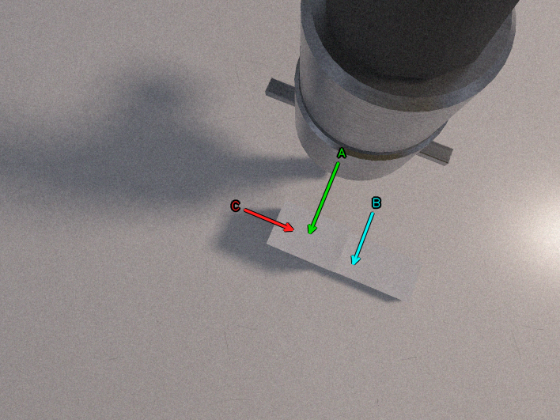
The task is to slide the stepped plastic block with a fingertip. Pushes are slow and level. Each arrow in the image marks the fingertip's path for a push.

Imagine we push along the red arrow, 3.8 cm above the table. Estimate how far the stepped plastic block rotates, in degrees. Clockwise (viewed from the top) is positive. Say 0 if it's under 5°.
0

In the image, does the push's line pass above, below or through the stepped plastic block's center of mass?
Through it

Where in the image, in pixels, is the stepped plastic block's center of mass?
[327, 245]

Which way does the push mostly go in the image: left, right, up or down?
right

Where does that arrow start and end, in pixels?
From [245, 210] to [291, 229]
